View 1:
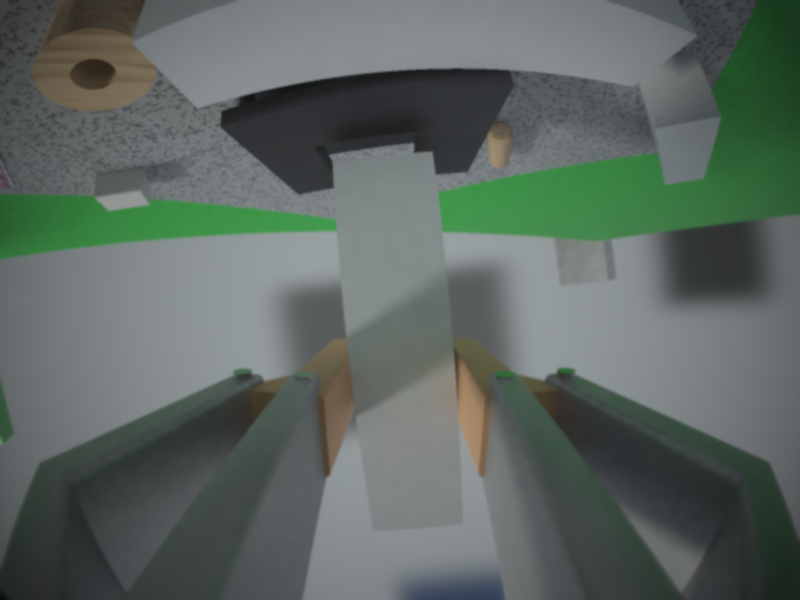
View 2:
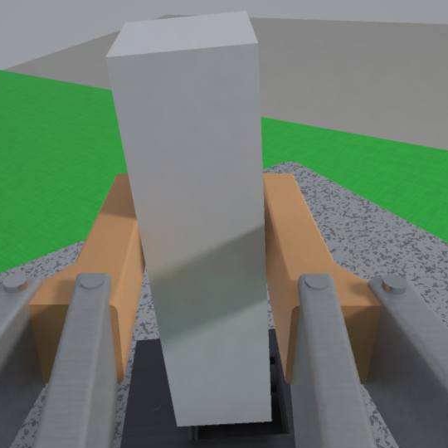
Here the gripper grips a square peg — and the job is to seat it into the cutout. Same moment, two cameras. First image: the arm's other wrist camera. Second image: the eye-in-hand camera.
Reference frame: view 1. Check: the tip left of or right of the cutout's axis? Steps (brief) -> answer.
Tip at (385, 173), cutout at (371, 157)
Gap along the axis ≈ 7.3 mm
Pushed straight in, it lands at (382, 154)
Its miss has a component of 11.4 px right
Scale that way ≈ 2.75 px/mm
Offset = 11.4 / 2.75 = 4.1 mm
=> right
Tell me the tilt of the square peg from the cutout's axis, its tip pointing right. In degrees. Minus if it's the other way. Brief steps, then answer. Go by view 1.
Tip at (385, 173)
50 mm back along its center line: (398, 312)
If it were straight, that would be at (402, 312)
The difference has a component of 4.3 px left
At about 2.91 px/mm, that's 4.3 / 2.91 = 1.5 mm
Its rear end leans asin(1.5 / 50) = 2° that way, so its tip points right
=> 2
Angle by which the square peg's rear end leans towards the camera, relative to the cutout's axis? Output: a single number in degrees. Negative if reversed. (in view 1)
1
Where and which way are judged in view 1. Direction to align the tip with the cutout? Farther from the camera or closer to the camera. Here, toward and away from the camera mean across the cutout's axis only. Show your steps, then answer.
View 1: tip at (385, 173), cutout at (371, 157)
View 2: tip at (222, 383), cutout at (235, 393)
Let g be the gap along the axis, d the offset away from view 1's camera, and s the offset to the right in view 1
s ≈ 4.1 mm
In view 1 it looks 6.3 mm out along the axis: 0.93 g + 0.38 d - 0.01 s = 6.3
In view 2 it looks 3.9 mm out along the axis: 0.61 g + 0.79 d + 0.07 s = 3.9
Solving: g = 7.2 mm, d = -1.0 mm
=> farther
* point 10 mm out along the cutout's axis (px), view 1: (374, 182)
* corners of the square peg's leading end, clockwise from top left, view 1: (332, 162), (432, 151), (426, 182), (348, 190)
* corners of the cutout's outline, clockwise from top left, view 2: (192, 361), (274, 354), (286, 431), (190, 438)
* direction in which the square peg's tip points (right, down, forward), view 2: [0.09, 0.86, 0.51]
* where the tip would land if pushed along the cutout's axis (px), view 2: (224, 396)
